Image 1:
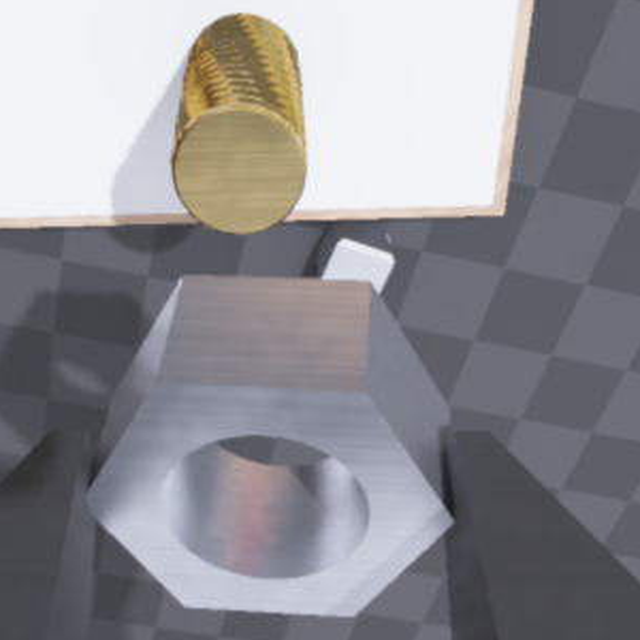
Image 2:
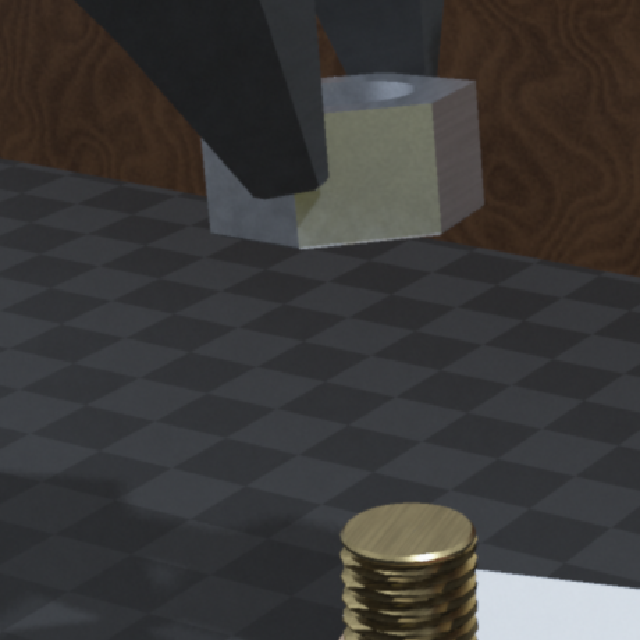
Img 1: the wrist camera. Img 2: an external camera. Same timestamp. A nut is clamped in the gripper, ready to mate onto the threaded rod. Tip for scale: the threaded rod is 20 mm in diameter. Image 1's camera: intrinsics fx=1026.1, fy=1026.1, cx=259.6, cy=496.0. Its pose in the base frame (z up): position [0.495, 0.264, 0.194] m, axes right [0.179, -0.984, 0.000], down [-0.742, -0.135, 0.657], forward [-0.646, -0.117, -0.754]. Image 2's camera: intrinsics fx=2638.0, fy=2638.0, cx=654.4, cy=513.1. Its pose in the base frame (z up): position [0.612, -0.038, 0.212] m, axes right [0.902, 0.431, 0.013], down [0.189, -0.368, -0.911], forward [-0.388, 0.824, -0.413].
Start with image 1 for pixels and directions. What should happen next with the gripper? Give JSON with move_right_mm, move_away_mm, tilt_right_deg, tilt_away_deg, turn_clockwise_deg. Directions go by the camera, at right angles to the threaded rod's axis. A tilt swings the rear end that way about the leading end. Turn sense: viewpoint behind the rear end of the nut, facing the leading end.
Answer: {"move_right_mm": -5.1, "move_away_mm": -5.2, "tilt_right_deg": 6, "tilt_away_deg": -5, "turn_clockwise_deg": 0}
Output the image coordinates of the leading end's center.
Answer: [279, 399]
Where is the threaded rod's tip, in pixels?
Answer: [239, 174]
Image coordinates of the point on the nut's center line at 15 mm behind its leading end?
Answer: [266, 497]
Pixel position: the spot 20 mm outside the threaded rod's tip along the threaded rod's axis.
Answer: [236, 240]
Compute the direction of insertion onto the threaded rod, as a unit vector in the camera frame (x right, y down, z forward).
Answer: [0.00, -0.66, 0.75]
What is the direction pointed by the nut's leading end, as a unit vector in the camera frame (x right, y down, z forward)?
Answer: [0.10, -0.72, 0.69]
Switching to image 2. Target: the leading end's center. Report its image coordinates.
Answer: [349, 220]
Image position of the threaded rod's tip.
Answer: [408, 529]
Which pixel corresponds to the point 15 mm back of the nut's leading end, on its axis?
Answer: [339, 108]
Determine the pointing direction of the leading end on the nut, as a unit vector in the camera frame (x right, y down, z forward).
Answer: [0.05, 0.95, 0.30]
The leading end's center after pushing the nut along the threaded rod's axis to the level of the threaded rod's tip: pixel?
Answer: [361, 538]
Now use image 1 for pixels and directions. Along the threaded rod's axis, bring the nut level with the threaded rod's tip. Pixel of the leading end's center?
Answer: [274, 208]
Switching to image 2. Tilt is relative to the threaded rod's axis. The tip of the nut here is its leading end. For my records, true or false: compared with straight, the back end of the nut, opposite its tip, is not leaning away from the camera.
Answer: False
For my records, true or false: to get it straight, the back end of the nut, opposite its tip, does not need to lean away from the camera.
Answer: True
